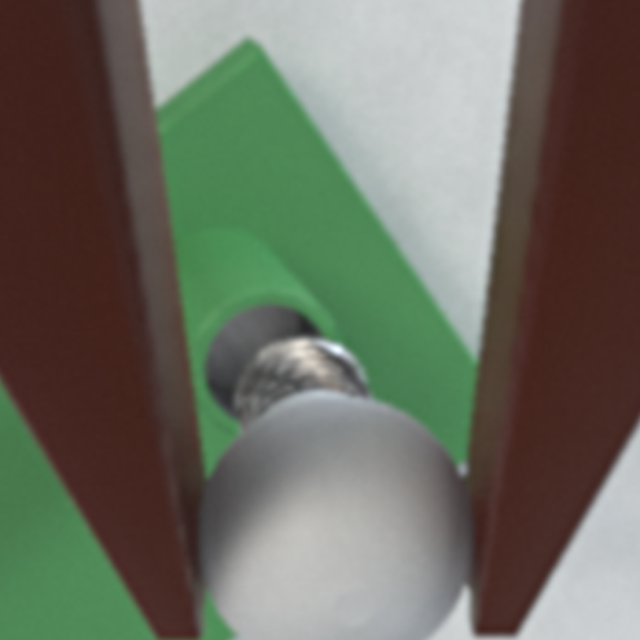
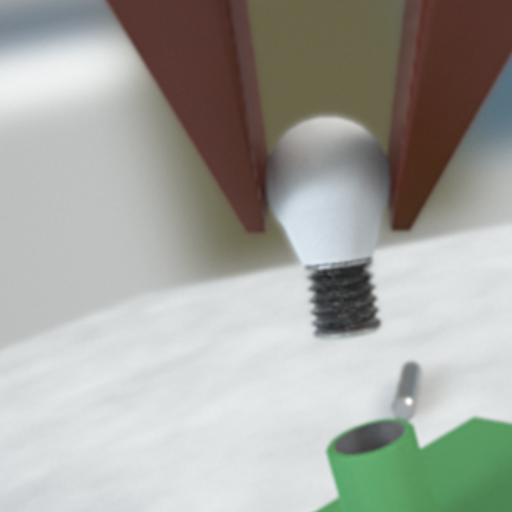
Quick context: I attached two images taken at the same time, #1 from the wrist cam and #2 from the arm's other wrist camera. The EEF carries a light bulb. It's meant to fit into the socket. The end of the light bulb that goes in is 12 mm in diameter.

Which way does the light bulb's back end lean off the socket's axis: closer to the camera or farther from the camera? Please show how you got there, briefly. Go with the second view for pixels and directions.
If it were straight, the light bulb would be seen about 77° from end-on
It's seen about 82° from end-on
Its back end leans 82 - 77 = 5° farther from the camera, so its leading end points closer to the camera
=> farther

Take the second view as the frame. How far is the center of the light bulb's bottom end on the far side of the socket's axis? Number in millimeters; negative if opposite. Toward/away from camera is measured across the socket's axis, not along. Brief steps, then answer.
The second view: leading end at [347, 332], socket at [369, 437]
The first view: leading end at [301, 396], socket at [267, 366]
Let g be the gap along the axis, d the offset away from the second view's camera, and s the offset to the right in the second view
s ≈ 1.2 mm
In the second view it looks 16.9 mm out along the axis: 0.94 g + 0.35 d = 16.9
In the first view it looks 3.9 mm out along the axis: 0.39 g + 0.8 d - 0.46 s = 3.9
Solving: g = 19.4 mm, d = -3.9 mm
=> -3.9

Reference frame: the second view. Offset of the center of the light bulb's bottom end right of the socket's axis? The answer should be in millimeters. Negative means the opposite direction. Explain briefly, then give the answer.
Leading end at [347, 332], socket at [369, 437]
Gap along the axis ≈ 19.5 mm
Pushed straight in, it lands at [378, 443]
Its miss has a component of 7.3 px right
Scale that way ≈ 5.88 px/mm
Offset = 7.3 / 5.88 = 1.2 mm
=> 1.2

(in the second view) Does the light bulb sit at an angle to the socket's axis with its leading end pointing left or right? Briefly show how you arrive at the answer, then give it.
Leading end at [347, 332]
30 mm back along its center line: [324, 152]
If it were straight, that would be at [297, 157]
The difference has a component of 27.2 px right
At about 6.08 px/mm, that's 27.2 / 6.08 = 4.5 mm
Its back end leans asin(4.5 / 30) = 9° that way, so its leading end points left
=> left
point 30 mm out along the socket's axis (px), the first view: [349, 479]
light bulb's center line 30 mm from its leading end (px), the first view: [344, 567]
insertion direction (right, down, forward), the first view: [-0.27, -0.44, 0.85]
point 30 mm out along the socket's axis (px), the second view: [322, 270]
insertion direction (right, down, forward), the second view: [0.27, 0.96, 0.07]
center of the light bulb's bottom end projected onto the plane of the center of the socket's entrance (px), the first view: [252, 331]

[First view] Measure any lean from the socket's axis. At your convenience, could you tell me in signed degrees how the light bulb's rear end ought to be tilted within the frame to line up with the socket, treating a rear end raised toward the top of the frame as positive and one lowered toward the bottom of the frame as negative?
+4°

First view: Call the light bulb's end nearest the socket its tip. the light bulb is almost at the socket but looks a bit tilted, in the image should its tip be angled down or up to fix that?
its tip should be angled down.

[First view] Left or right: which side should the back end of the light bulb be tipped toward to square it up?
Right

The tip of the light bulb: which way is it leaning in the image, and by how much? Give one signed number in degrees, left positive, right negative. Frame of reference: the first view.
-8°
